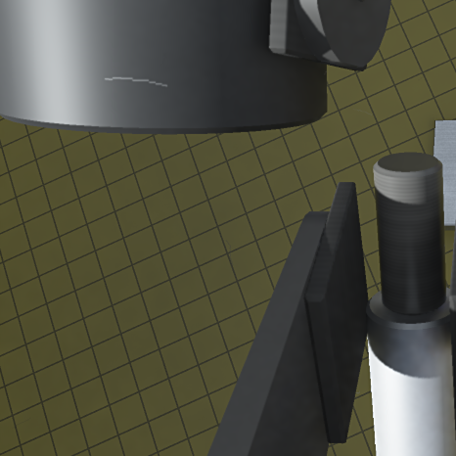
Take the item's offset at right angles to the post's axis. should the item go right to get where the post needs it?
yes
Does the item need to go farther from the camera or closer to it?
Closer to the camera, by 13.2 mm.
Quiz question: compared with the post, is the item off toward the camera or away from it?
Away from it
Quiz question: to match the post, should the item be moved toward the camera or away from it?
Toward it
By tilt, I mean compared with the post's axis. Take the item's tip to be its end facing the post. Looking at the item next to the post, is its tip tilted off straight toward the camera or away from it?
Its tip is tilted off toward the camera.
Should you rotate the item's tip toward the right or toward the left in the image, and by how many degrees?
Toward the right, 5°
